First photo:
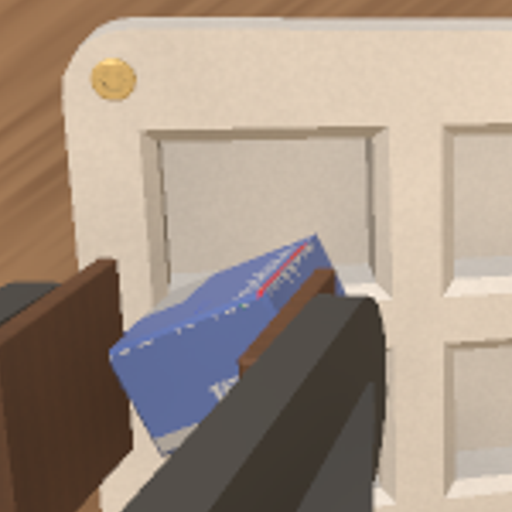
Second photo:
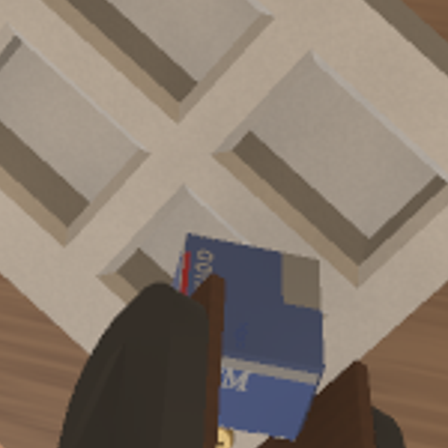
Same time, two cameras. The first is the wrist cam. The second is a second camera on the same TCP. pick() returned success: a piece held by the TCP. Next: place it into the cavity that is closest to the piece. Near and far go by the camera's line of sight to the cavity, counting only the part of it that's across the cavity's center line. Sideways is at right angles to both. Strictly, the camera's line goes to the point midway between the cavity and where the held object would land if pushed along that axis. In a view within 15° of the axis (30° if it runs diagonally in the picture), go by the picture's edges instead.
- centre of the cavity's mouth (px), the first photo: x=272, y=219
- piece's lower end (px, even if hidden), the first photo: x=271, y=308
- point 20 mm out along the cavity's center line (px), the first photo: x=280, y=268
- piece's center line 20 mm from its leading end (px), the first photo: x=214, y=372
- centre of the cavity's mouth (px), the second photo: x=209, y=295
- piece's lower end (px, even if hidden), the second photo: x=242, y=278
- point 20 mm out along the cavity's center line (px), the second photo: x=162, y=372
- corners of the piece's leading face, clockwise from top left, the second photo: x=190, y=234, x=313, y=259, x=291, y=321, x=171, y=297
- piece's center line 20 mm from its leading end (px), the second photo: x=238, y=387
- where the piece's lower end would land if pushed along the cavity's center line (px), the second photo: x=252, y=260
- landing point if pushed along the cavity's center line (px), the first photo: x=269, y=294
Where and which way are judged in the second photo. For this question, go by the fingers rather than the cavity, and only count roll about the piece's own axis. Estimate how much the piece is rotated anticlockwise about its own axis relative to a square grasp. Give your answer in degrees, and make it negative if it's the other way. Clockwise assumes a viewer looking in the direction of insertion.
24
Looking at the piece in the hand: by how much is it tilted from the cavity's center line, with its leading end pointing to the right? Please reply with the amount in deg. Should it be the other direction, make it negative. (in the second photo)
-18
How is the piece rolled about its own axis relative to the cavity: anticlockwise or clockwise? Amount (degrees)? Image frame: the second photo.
anticlockwise, 24°
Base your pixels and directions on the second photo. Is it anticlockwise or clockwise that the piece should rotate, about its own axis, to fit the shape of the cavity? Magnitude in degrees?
clockwise, 24°
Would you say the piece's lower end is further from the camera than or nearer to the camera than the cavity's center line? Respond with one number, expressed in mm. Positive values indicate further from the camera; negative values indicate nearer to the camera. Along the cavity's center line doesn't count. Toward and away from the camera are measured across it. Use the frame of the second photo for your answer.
-9.0
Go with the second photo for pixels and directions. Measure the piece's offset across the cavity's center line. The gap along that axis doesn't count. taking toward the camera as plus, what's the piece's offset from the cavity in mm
+9.0 mm
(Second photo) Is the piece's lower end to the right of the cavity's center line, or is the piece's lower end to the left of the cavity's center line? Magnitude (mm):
right, 2.8 mm
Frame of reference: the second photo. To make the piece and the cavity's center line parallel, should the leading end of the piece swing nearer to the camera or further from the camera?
further
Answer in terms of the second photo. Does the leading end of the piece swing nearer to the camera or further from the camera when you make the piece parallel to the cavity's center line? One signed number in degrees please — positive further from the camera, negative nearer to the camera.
4
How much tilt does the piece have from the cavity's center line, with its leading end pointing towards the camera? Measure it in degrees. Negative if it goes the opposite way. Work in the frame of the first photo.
-1
